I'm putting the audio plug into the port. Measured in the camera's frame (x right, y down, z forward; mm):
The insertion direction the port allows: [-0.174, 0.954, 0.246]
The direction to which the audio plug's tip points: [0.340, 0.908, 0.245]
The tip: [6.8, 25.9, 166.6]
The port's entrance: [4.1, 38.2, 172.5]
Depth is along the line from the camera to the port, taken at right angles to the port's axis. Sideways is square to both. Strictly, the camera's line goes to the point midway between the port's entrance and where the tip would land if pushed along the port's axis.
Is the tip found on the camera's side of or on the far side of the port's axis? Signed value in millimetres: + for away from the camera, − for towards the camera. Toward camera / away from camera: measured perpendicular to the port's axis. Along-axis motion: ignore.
-3

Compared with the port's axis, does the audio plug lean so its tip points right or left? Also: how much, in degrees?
right, 30°

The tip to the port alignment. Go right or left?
left

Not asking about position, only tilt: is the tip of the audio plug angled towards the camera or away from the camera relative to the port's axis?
away
